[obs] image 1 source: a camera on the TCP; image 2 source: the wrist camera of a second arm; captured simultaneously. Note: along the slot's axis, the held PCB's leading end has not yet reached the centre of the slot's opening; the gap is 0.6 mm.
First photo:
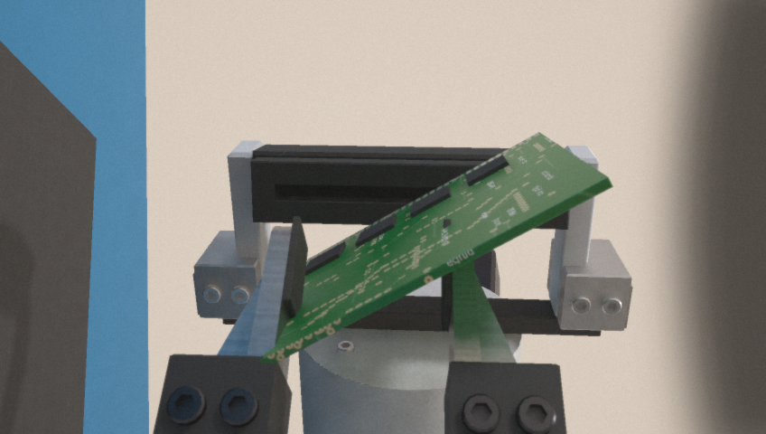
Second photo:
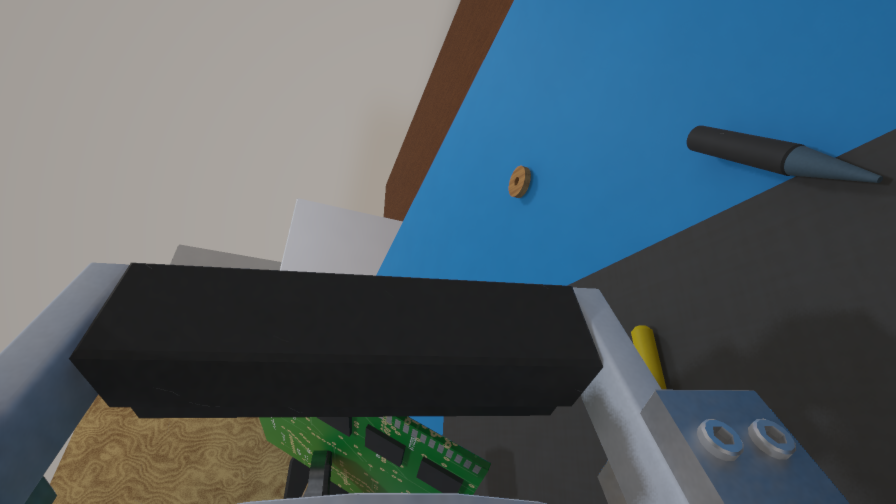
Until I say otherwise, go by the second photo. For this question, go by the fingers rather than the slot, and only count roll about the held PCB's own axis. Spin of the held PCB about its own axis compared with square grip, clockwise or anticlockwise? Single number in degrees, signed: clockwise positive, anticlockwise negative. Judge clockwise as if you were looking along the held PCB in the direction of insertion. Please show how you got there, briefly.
Across its leading end, its midline runs from (232, 320) to (484, 463)
Square in the fingers, that would run from (185, 386) to (493, 386)
So it's rolled about 30° anticlockwise
Answer: -30
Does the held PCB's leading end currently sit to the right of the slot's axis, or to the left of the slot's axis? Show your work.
Leading end at (348, 386), slot at (364, 380)
Gap along the axis ≈ 0.6 mm
Pushed straight in, it lands at (348, 385)
Its miss has a component of 15.6 px to the left
Scale that way ≈ 4.86 px/mm
Offset = 15.6 / 4.86 = 3.2 mm
Answer: Left
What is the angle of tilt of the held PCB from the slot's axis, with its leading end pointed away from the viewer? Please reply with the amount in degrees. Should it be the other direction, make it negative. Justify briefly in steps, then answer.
Leading end at (348, 386)
50 mm back along its center line: (349, 470)
If it were straight, that would be at (347, 470)
The difference has a component of 0.0 px away from the viewer
At about 3.71 px/mm, that's 0.0 / 3.71 = 0.0 mm
Its tail end leans asin(0.0 / 50) = 0° that way
Answer: 0
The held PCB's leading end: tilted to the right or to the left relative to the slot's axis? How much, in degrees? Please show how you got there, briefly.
Leading end at (348, 386)
50 mm back along its center line: (349, 470)
If it were straight, that would be at (347, 470)
The difference has a component of 1.9 px to the right
At about 3.53 px/mm, that's 1.9 / 3.53 = 0.5 mm
Its tail end leans asin(0.5 / 50) = 1° that way, so its leading end points to the left
Answer: 1 deg left
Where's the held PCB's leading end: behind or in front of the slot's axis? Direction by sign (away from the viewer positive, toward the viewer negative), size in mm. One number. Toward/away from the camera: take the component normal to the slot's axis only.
-0.9
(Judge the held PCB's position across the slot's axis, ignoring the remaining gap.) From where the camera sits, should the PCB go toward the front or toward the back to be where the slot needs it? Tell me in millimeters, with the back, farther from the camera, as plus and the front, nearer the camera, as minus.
+0.9 mm
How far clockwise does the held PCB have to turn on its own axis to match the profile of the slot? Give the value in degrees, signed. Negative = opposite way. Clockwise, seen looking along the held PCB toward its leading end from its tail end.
30
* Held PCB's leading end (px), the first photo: (421, 200)
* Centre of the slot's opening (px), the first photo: (408, 195)
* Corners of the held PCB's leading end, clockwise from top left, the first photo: (312, 256), (534, 134), (537, 140), (315, 261)
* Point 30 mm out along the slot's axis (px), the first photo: (404, 222)
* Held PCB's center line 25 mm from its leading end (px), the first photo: (418, 222)
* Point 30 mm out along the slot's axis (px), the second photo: (360, 438)
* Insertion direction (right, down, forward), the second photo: [0.17, -0.72, -0.67]
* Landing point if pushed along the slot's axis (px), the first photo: (421, 199)
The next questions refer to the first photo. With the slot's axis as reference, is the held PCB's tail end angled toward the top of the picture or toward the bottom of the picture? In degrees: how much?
0 deg
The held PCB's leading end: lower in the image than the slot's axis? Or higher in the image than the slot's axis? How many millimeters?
1.0 mm lower
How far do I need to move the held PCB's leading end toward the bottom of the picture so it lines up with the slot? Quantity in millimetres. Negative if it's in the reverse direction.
-1.0
